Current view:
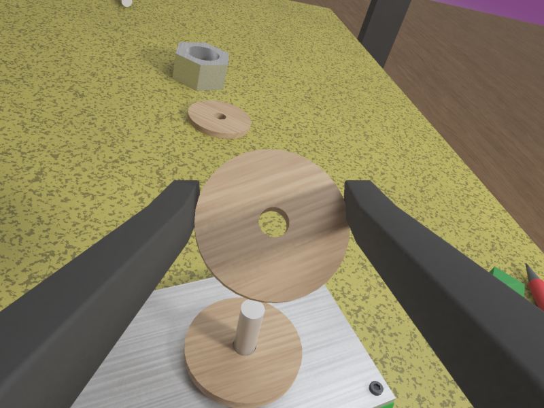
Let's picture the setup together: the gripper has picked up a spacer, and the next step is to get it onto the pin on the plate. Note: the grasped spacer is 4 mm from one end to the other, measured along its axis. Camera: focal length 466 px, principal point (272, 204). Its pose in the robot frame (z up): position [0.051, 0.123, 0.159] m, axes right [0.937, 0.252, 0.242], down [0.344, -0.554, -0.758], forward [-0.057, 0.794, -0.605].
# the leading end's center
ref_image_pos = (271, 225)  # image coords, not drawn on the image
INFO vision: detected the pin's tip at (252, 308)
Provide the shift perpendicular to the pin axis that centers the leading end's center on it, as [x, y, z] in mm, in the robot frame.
[0.2, -0.7, 0.0]

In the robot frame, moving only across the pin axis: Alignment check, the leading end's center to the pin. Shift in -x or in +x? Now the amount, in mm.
0 mm

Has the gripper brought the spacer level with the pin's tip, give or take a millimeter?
No
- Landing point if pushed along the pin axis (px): (253, 307)
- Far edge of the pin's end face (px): (255, 299)
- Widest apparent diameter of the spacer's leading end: 152 px
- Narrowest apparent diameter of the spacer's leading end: 145 px
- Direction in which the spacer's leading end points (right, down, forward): [-0.16, 0.28, 0.95]
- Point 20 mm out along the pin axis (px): (261, 269)

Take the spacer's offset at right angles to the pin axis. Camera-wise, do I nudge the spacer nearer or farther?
nearer

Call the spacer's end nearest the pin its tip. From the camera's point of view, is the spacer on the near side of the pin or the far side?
The far side.
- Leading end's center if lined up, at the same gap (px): (271, 227)

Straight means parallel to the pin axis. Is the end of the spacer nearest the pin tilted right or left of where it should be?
left

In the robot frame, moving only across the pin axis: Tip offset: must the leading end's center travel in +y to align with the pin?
No

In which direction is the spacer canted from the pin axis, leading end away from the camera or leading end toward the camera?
Away

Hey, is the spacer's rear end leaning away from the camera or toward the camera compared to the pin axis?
Toward
